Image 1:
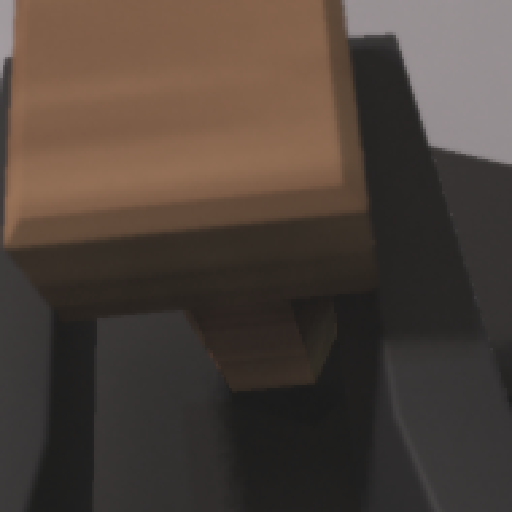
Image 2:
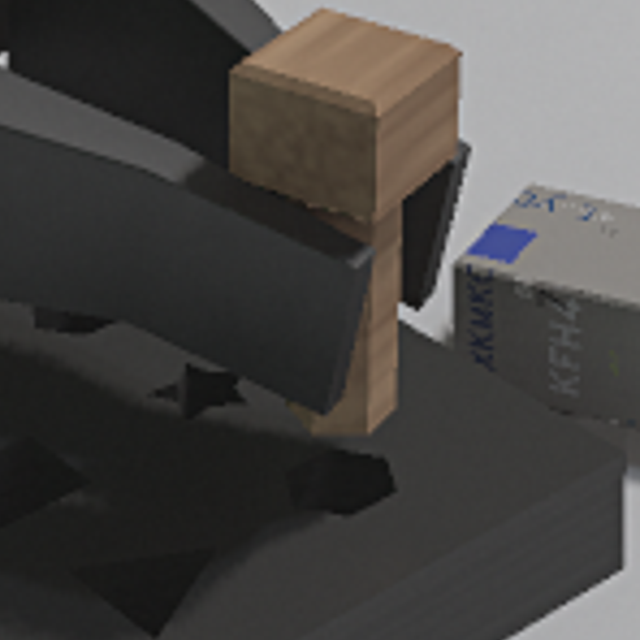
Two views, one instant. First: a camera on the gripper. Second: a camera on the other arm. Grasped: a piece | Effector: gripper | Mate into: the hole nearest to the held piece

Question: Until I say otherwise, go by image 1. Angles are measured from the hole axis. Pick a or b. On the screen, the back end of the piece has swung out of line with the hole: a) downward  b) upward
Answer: b

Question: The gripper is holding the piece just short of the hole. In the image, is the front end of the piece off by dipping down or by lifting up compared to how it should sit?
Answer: down

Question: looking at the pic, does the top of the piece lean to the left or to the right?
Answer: left

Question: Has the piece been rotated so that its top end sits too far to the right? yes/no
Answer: no

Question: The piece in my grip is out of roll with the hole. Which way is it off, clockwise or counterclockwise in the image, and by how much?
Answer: Counterclockwise, by 20°.

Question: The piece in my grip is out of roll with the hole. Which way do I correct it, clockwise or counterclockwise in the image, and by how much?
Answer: Clockwise, by 20°.

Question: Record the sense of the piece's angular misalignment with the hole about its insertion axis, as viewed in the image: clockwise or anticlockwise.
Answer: anticlockwise

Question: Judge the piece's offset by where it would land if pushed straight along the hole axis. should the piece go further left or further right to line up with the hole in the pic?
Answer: further right

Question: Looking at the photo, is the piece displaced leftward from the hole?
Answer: Yes
